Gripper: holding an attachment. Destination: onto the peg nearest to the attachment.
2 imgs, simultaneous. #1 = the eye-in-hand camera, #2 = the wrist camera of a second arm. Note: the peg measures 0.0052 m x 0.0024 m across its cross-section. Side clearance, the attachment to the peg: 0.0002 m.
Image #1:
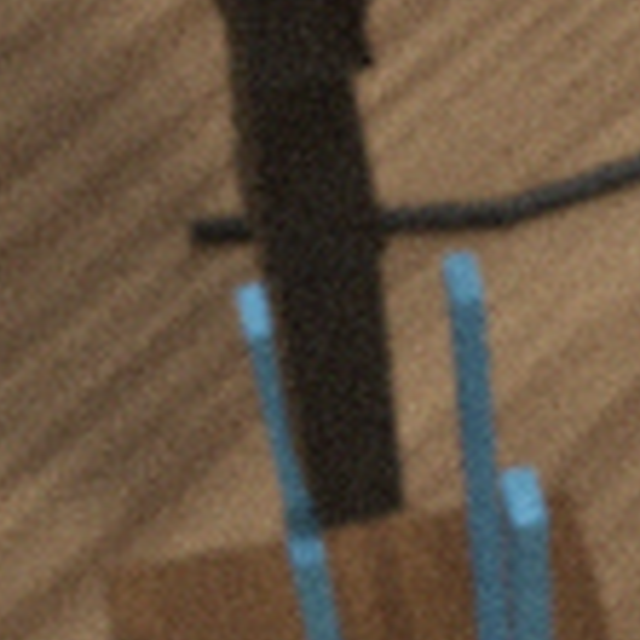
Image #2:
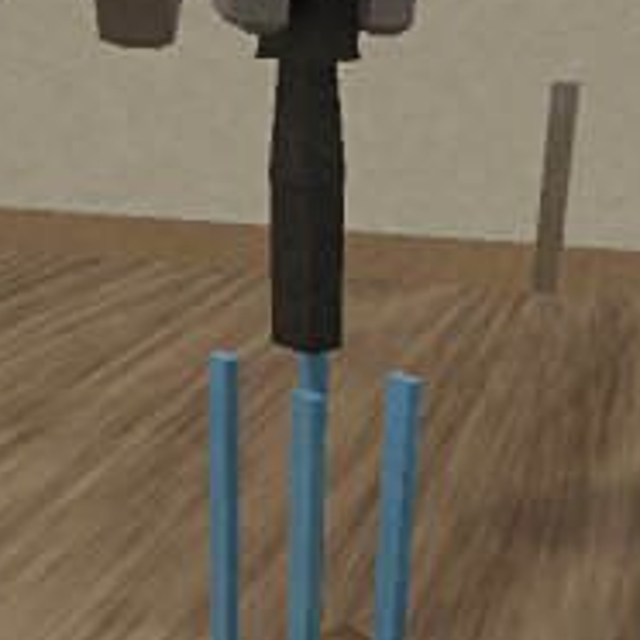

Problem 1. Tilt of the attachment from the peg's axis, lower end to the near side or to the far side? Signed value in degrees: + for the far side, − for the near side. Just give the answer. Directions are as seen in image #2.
1
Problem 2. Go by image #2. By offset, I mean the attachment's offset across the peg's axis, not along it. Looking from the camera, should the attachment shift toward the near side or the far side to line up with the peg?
Far side
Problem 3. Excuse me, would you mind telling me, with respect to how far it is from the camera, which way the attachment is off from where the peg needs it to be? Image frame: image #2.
Too near the camera
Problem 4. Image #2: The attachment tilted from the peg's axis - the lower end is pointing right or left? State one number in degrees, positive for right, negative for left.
1
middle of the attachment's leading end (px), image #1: x=347, y=478
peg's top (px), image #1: x=303, y=535
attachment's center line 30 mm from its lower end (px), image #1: x=301, y=141
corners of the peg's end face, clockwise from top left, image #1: x=281, y=510, x=313, y=504, x=325, y=559, x=292, y=565
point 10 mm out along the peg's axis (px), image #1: x=283, y=439
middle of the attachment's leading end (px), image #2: x=306, y=346
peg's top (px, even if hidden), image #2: x=313, y=341
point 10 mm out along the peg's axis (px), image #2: x=315, y=276
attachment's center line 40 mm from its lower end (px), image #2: x=307, y=56
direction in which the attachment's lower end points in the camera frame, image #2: [0.00, 0.89, 0.46]
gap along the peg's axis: 0.7 mm
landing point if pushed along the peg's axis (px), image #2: x=306, y=350
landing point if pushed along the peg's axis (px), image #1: x=348, y=484
